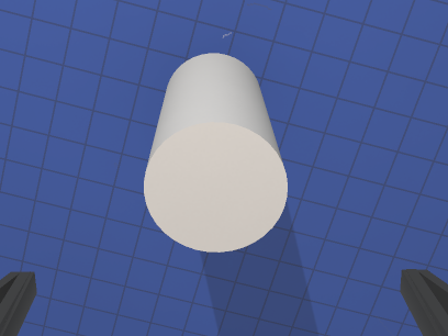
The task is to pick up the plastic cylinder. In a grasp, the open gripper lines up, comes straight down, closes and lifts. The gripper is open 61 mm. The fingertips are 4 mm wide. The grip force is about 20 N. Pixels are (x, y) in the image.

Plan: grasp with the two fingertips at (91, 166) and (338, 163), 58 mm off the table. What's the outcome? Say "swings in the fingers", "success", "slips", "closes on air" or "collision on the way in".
success
